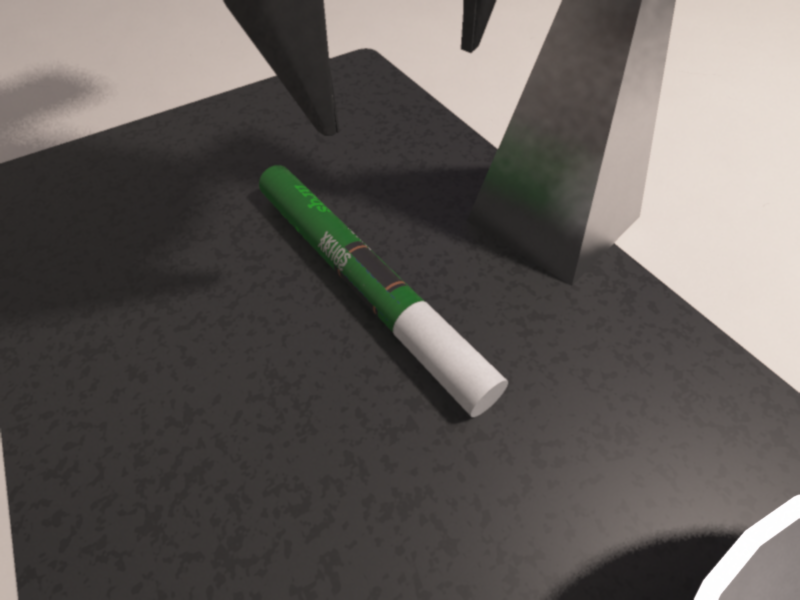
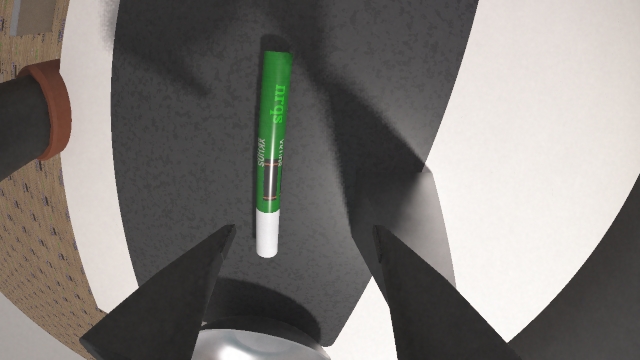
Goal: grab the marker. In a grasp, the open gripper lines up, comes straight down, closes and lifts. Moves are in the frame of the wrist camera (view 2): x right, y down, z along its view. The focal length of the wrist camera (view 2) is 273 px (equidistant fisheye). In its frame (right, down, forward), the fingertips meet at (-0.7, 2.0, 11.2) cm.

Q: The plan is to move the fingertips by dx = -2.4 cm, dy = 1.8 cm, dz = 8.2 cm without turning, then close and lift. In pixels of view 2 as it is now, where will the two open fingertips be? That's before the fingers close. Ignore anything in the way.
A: (239, 232) and (317, 233)

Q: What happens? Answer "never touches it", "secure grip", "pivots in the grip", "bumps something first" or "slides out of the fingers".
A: secure grip
